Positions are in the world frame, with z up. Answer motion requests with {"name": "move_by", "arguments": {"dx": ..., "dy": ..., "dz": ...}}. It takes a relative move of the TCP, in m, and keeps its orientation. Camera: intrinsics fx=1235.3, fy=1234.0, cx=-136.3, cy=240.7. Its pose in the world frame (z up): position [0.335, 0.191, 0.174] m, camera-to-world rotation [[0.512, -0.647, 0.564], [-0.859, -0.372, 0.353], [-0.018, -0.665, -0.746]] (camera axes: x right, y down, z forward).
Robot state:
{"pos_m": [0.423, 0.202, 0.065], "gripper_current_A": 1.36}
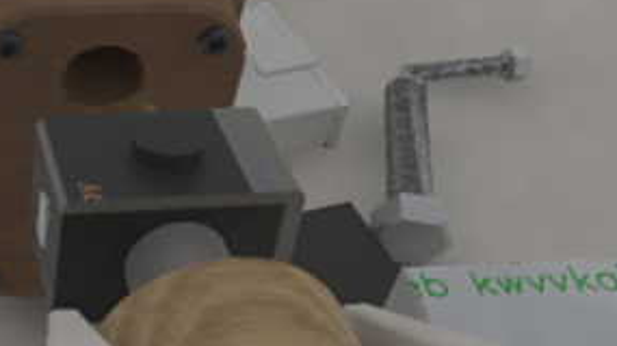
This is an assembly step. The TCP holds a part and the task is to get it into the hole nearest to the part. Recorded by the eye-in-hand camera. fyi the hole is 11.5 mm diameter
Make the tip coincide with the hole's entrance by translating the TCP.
{"name": "move_by", "arguments": {"dx": 0.009, "dy": 0.006, "dz": -0.001}}
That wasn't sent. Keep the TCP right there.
{"name": "move_by", "arguments": {"dx": 0.000, "dy": 0.000, "dz": 0.000}}
